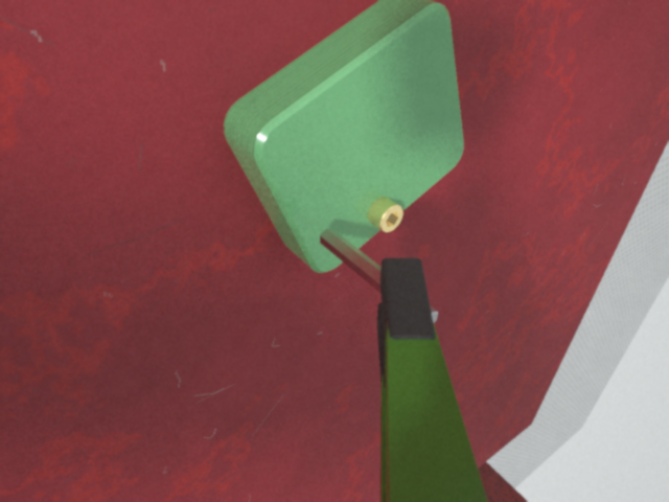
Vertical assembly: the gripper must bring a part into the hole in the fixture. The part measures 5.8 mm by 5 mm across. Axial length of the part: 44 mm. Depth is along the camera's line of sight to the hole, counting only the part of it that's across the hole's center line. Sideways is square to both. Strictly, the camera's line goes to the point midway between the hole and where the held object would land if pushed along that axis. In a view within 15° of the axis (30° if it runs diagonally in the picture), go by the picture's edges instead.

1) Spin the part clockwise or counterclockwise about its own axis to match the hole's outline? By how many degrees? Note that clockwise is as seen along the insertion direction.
20° counterclockwise

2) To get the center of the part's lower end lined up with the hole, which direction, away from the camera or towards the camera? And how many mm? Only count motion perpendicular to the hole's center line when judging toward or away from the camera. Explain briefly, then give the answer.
Tip at (325, 235), hole at (392, 219)
Gap along the axis ≈ 2.3 mm
Pushed straight in, it lands at (321, 231)
Its miss has a component of 49.8 px towards the camera
Scale that way ≈ 1.87 px/mm
Offset = 49.8 / 1.87 = 26.6 mm
Answer: 26.6 mm away
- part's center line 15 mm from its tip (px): (357, 261)
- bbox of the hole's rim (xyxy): [386, 211, 398, 226]
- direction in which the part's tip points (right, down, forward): [-0.63, -0.51, 0.58]
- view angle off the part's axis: 52°
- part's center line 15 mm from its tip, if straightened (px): (357, 260)
